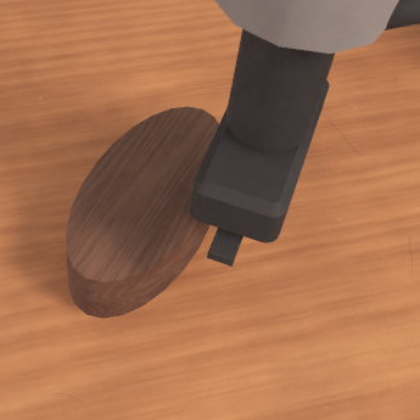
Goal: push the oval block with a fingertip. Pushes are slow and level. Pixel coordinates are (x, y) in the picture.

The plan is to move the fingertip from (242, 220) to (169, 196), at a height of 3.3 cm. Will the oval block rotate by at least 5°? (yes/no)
no

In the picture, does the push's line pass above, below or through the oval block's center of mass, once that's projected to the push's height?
Through it

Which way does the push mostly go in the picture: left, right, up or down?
left
